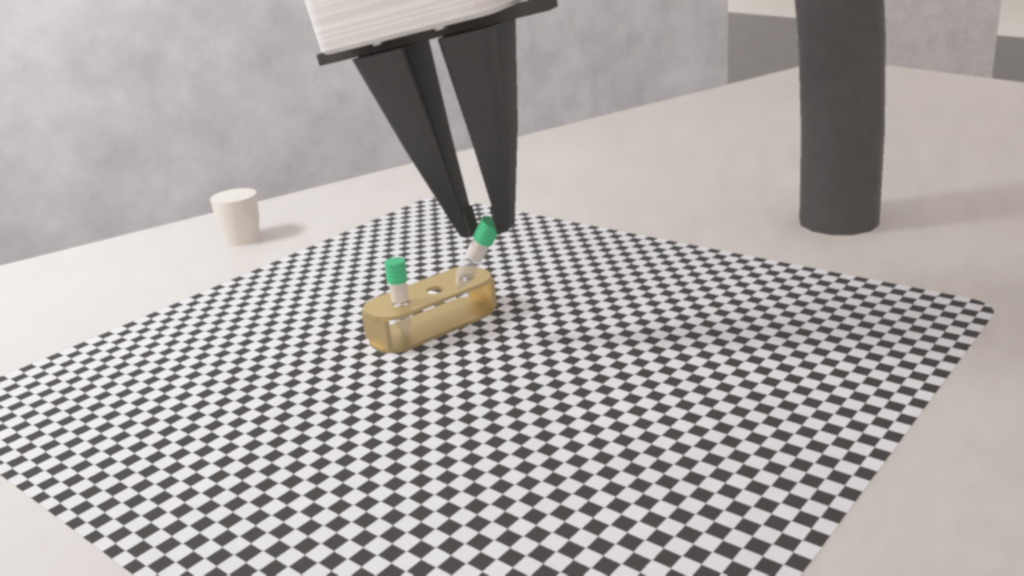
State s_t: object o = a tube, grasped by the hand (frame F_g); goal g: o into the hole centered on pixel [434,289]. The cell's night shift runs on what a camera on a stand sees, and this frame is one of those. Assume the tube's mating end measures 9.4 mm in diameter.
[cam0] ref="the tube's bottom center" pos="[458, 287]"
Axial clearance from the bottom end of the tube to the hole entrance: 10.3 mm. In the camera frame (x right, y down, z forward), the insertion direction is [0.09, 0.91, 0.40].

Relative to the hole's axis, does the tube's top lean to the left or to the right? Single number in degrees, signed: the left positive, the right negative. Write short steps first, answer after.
Bottom at [458, 287]
30 mm back along its center line: [480, 245]
If it were straight, that would be at [452, 236]
The difference has a component of 26.5 px to the right
At about 1.9 px/mm, that's 26.5 / 1.9 = 13.9 mm
Its top leans asin(13.9 / 30) = 28° that way, so its bottom points to the left
Answer: -28
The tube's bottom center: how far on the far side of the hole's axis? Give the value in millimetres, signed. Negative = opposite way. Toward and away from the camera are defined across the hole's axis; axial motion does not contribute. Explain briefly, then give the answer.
Bottom at [458, 287], hole at [434, 289]
Gap along the axis ≈ 10.3 mm
Pushed straight in, it lands at [460, 304]
Its miss has a component of 18.1 px nearer to the camera
Scale that way ≈ 0.72 px/mm
Offset = 18.1 / 0.72 = 25.1 mm
Answer: -25.1
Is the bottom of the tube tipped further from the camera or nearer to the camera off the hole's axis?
Further
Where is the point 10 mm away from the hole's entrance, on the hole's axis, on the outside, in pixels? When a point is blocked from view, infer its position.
[432, 273]
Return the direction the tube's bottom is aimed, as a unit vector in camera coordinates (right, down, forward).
[-0.41, 0.75, 0.52]
